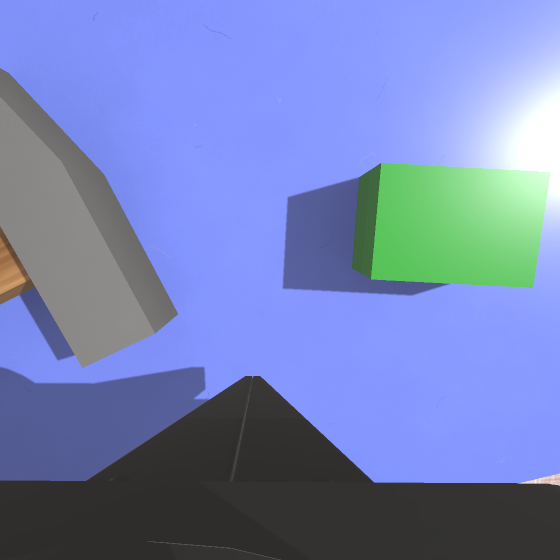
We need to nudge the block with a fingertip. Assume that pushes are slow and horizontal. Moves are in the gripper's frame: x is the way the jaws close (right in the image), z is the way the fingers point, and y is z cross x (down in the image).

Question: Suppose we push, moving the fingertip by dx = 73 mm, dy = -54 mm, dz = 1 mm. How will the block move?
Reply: It slides along with almost no turn.

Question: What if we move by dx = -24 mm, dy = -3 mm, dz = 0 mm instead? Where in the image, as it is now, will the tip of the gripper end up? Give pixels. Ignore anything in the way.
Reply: [185, 381]

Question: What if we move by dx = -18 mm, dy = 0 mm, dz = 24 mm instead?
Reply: [215, 362]

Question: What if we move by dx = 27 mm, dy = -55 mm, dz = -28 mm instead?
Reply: [346, 240]

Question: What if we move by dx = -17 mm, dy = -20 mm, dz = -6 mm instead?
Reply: [201, 339]
